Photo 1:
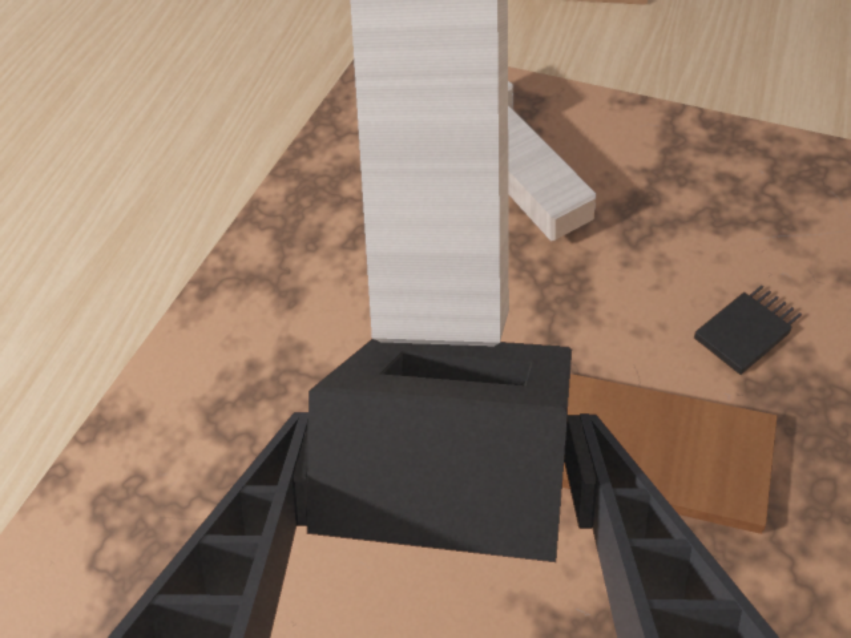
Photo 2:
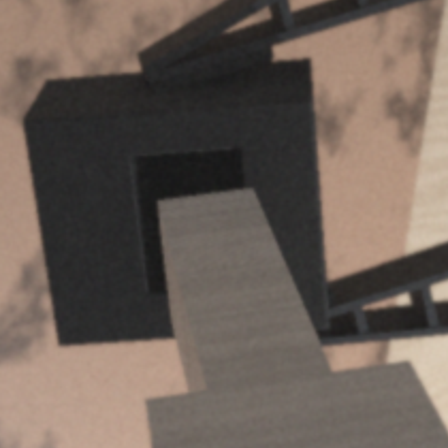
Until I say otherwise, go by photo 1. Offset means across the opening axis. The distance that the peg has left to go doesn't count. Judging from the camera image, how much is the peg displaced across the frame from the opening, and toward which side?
3.1 mm toward the left
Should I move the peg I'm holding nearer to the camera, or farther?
I should move it farther.
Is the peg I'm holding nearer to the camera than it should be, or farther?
It's nearer than it should be.
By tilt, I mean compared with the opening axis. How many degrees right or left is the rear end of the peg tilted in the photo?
3.9° left.
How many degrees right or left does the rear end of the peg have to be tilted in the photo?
3.9° right.
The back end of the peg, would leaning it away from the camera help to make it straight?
Yes
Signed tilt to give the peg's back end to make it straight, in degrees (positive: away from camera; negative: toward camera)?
+10.1°
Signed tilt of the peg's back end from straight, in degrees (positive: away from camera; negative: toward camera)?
-10.1°
